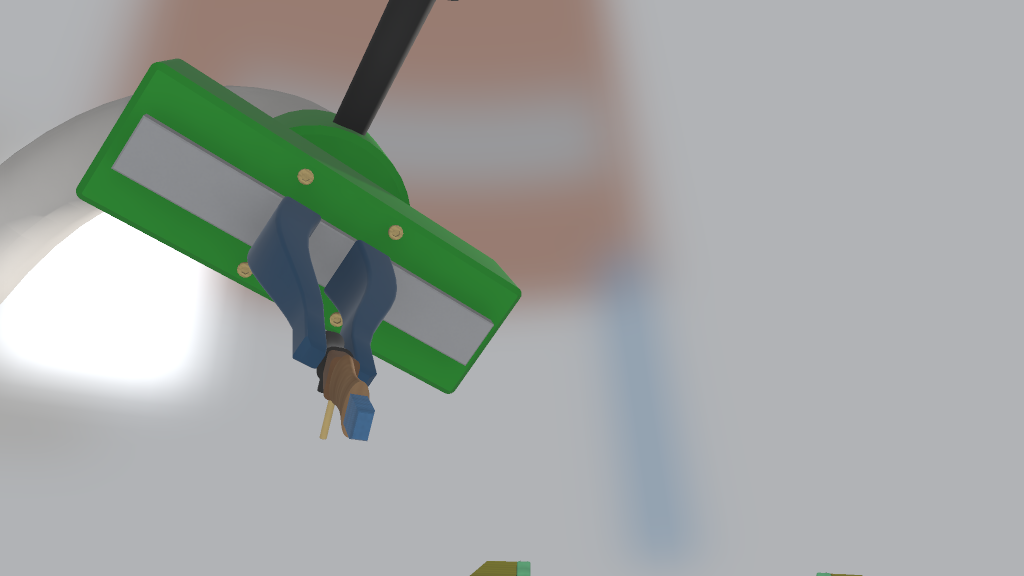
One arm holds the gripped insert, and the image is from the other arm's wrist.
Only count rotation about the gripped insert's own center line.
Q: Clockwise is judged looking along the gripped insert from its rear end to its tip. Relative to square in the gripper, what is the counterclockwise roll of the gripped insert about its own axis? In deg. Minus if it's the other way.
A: -18
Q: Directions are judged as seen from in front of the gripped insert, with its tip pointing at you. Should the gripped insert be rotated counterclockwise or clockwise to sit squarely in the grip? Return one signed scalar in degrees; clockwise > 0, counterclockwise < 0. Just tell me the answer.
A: 18
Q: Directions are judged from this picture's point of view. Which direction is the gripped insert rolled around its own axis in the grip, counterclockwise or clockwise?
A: Counterclockwise
